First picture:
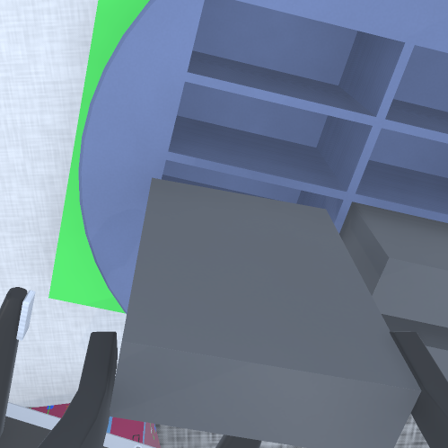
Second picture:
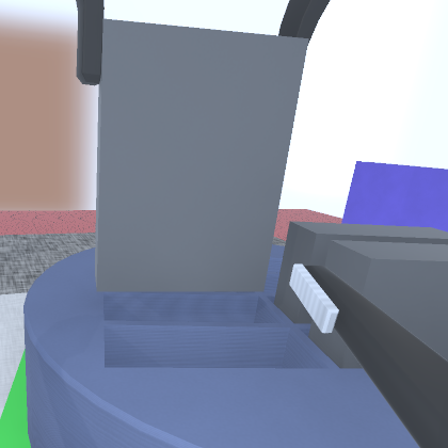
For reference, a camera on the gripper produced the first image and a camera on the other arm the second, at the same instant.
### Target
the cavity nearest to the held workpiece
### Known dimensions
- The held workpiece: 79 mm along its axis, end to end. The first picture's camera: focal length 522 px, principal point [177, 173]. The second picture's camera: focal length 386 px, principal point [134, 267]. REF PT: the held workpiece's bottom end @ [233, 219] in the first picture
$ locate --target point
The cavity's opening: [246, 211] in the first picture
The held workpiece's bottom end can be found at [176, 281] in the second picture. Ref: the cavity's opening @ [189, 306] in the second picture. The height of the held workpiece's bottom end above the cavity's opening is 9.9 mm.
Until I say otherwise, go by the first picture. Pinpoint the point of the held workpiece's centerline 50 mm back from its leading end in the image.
[247, 312]
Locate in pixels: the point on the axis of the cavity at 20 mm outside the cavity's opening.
[252, 238]
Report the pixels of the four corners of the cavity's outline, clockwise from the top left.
[166, 159], [343, 199], [320, 258], [151, 222]
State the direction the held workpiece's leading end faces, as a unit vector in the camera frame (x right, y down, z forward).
[0.03, -0.39, 0.92]
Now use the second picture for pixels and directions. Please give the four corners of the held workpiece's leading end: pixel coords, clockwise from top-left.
[94, 271], [242, 272], [263, 291], [96, 291]
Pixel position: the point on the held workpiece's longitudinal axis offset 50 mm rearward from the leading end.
[190, 137]
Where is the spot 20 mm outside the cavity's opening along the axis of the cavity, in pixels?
[195, 256]
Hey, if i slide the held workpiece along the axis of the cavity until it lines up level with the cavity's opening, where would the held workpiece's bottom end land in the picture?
[173, 306]
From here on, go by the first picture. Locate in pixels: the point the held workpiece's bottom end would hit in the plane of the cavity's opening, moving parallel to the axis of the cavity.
[230, 206]
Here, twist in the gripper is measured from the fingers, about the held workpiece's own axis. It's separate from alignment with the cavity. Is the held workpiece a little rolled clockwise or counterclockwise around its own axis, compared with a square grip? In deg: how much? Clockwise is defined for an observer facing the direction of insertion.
clockwise, 10 deg
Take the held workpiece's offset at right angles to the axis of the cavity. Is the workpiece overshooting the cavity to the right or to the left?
left
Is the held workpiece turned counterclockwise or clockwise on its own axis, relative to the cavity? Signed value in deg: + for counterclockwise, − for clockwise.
3
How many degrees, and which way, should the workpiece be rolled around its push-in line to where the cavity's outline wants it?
3° clockwise.
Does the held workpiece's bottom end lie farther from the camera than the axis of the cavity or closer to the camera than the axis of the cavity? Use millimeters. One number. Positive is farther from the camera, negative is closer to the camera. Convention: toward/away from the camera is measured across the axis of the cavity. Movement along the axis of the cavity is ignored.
-3.0
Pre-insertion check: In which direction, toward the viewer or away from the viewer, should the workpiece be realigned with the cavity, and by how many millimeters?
Away from the viewer, 3.0 mm
